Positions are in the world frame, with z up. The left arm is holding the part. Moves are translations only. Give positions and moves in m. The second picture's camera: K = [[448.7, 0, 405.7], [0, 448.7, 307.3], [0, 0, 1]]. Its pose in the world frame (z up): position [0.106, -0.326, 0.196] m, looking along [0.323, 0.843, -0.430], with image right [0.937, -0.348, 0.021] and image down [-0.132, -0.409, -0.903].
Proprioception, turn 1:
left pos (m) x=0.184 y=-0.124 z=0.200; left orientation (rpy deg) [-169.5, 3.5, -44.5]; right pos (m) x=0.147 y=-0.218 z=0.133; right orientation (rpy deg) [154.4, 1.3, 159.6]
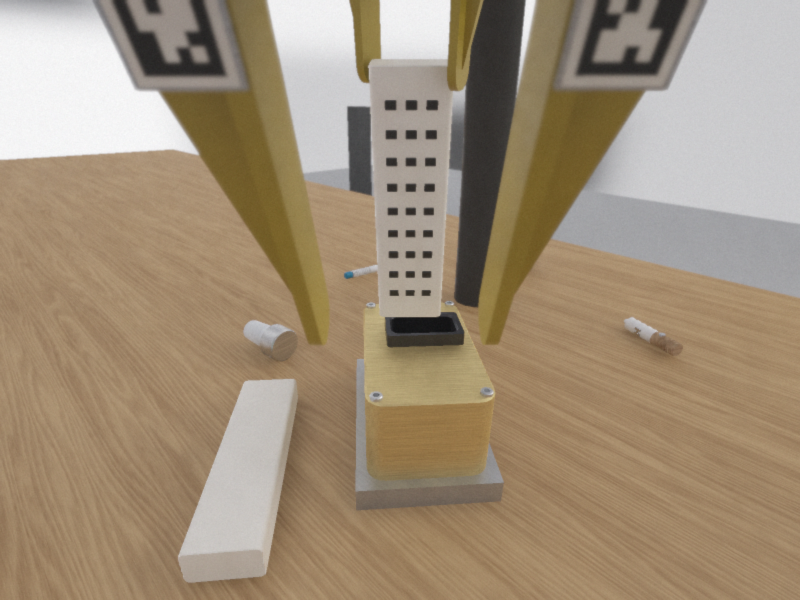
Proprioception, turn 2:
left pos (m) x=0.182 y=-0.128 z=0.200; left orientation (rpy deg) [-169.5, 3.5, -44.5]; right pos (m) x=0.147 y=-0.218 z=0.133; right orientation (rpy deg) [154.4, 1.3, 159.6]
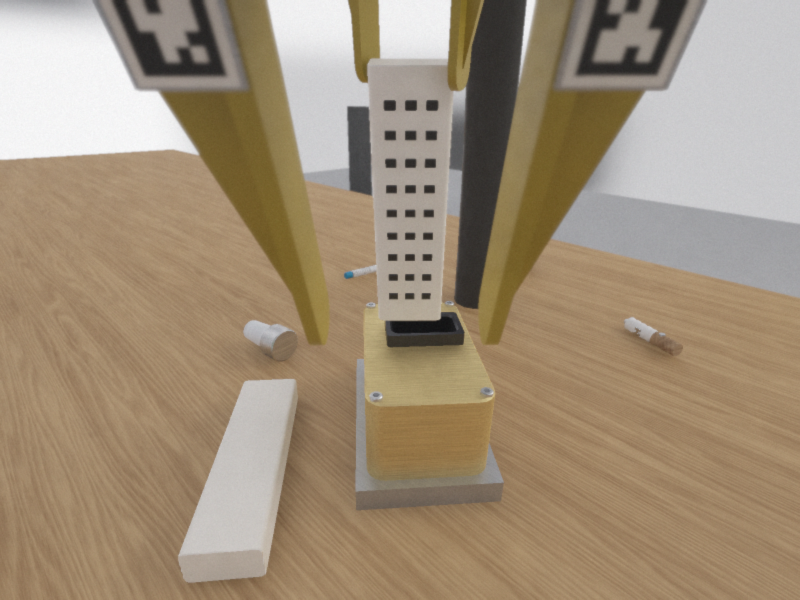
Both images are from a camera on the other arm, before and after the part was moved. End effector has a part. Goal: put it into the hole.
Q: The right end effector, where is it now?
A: x=0.147 y=-0.218 z=0.133

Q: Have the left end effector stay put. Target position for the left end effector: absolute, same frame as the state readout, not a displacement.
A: x=0.182 y=-0.128 z=0.200

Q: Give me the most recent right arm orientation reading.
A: [154.4, 1.3, 159.6]
